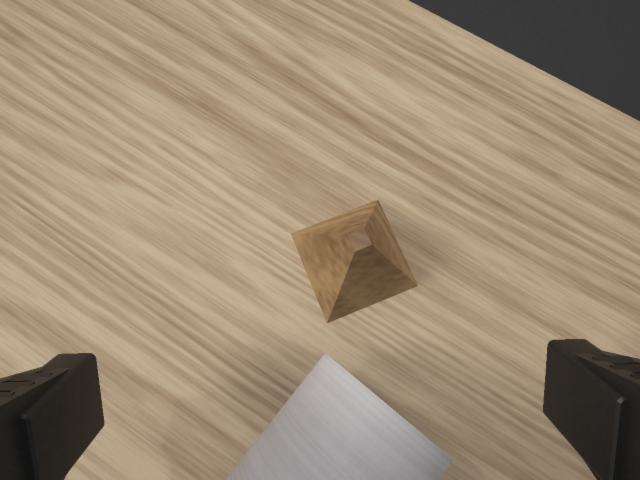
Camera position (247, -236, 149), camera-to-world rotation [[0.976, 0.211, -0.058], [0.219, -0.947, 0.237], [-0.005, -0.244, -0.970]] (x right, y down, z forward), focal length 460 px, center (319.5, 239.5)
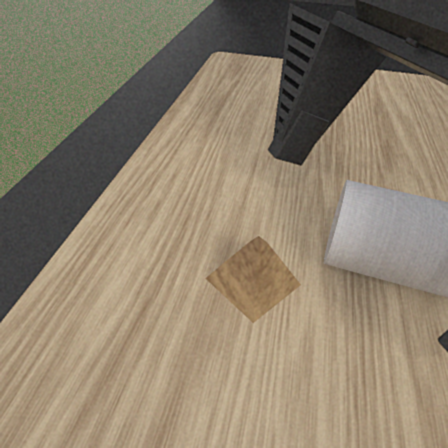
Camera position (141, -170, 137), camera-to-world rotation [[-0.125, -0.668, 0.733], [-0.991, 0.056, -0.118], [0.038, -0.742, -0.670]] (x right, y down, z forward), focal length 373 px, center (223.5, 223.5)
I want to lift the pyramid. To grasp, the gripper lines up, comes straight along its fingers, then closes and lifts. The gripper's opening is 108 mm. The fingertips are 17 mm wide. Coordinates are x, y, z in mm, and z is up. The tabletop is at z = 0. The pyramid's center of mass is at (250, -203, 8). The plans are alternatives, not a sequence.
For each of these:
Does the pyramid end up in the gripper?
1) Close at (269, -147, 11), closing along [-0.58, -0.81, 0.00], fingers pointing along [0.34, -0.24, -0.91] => No
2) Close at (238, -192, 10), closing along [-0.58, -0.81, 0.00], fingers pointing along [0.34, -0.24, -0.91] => No
